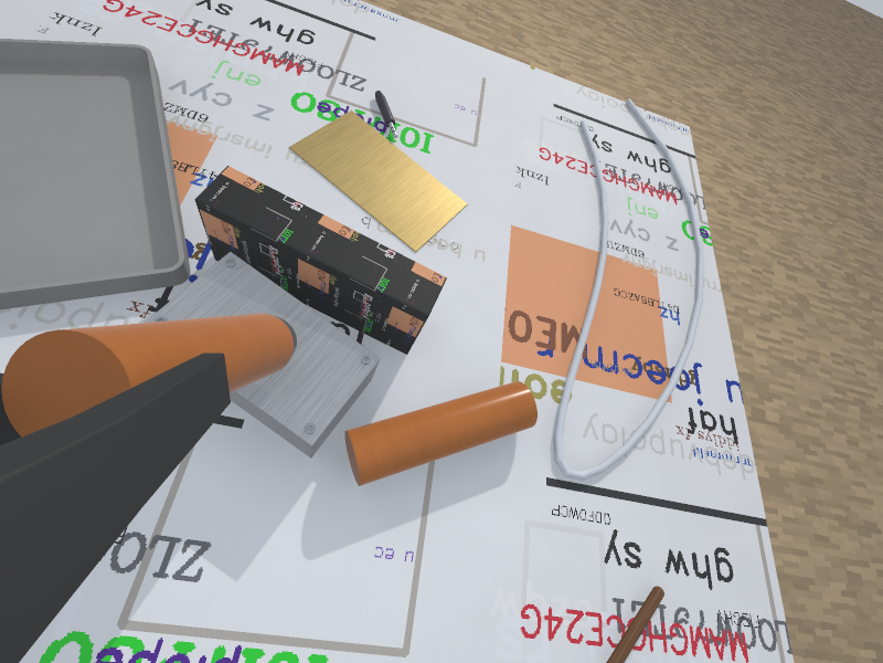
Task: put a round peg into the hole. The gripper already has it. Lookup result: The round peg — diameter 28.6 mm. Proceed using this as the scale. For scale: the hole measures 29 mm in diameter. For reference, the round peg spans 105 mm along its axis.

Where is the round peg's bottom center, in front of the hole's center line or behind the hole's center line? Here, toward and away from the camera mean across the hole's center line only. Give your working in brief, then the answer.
Bottom at x=262, y=344, hole at x=265, y=341
Gap along the axis ≈ 9.7 mm
Pushed straight in, it lands at x=264, y=352
Its miss has a component of 9.7 px toward the viewer
Scale that way ≈ 1.91 px/mm
Offset = 9.7 / 1.91 = 5.1 mm
=> in front

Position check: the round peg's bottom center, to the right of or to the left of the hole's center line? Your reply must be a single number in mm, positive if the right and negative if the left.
-1.4

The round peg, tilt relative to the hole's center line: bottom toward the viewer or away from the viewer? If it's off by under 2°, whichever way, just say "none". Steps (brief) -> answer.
Bottom at x=262, y=344
50 mm back along its center line: x=203, y=359
If it were straight, that would be at x=250, y=291
The difference has a component of 48.7 px toward the viewer
At about 2.56 px/mm, that's 48.7 / 2.56 = 19.0 mm
Its top leans asin(19.0 / 50) = 22° that way, so its bottom points away from the viewer
=> away

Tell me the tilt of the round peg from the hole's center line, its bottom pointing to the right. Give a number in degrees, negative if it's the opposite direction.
+23
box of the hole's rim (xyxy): [233, 315, 296, 370]
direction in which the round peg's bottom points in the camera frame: [0.00, -0.08, 1.00]
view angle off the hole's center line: 23°
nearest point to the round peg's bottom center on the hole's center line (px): x=263, y=333
